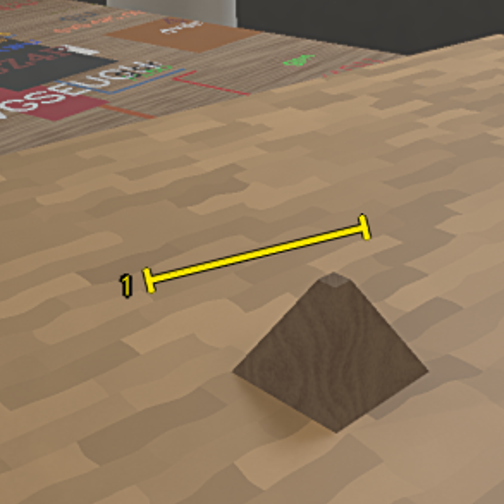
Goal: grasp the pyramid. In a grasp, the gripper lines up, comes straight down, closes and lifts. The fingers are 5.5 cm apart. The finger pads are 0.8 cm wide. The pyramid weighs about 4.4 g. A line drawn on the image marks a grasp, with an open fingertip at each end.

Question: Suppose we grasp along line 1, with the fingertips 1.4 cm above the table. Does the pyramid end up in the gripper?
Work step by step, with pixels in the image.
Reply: Open fingertips: (148, 280) and (364, 227)
Way in: clear.
Between the pads: nothing. They close 1.8 cm to the side of it.
Answer: No.
